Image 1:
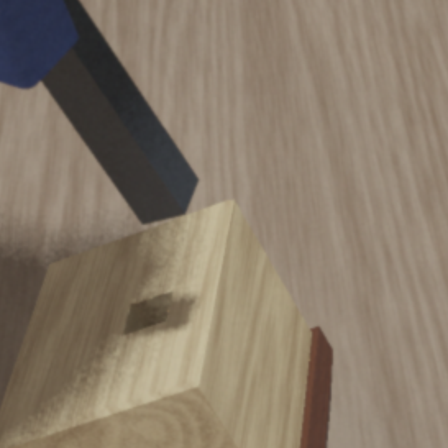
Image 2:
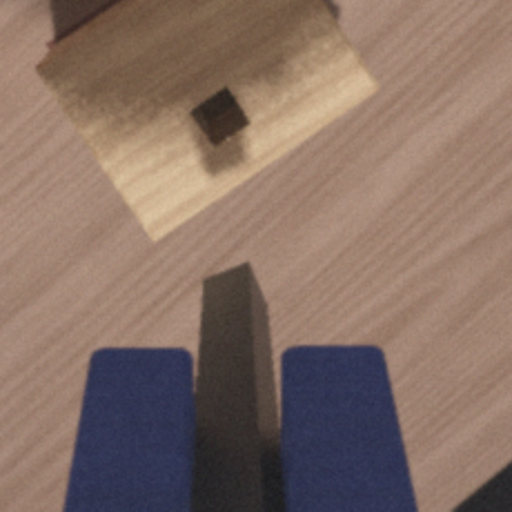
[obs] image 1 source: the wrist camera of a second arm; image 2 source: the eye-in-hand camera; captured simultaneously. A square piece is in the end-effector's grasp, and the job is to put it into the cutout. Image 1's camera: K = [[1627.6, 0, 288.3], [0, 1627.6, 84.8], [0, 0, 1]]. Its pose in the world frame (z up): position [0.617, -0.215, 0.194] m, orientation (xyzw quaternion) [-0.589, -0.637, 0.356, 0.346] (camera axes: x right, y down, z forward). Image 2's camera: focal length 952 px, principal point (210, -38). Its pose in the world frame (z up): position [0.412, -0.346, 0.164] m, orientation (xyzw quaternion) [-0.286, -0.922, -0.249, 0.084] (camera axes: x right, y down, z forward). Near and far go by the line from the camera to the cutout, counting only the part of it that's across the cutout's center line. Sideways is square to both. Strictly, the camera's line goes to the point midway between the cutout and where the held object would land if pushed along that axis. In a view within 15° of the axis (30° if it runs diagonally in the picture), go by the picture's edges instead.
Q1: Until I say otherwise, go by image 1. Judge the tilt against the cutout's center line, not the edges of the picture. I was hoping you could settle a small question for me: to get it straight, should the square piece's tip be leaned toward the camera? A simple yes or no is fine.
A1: Yes
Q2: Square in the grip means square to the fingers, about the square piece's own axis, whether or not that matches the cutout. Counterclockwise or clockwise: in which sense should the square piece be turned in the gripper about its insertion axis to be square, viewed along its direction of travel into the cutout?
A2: Clockwise
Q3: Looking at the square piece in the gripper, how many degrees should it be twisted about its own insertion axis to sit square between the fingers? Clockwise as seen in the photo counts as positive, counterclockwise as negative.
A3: 21.4°
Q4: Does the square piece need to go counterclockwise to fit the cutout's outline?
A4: Yes
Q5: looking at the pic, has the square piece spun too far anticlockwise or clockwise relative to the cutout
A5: clockwise
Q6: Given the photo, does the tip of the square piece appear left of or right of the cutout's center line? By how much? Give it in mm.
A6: Right, 11.2 mm
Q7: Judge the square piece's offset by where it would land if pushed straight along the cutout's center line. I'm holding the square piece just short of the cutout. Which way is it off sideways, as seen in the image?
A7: Right.
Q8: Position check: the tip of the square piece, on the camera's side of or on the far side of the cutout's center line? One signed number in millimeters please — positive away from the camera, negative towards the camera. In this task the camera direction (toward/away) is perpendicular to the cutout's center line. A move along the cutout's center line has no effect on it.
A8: -17.5
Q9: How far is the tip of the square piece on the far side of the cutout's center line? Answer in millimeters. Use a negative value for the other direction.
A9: -17.5
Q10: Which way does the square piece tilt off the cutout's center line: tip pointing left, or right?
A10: Right
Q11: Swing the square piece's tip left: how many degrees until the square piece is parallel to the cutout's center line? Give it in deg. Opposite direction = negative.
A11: +2.9
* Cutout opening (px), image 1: (147, 312)
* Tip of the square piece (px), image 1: (172, 204)
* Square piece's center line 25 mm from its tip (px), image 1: (77, 66)
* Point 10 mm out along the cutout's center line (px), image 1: (116, 263)
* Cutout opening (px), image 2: (220, 117)
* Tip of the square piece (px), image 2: (235, 291)
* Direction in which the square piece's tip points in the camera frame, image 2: [0.02, -0.06, 1.00]
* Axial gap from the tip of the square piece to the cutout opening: 22.2 mm
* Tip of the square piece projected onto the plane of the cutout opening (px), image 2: (225, 240)
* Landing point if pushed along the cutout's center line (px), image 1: (244, 322)
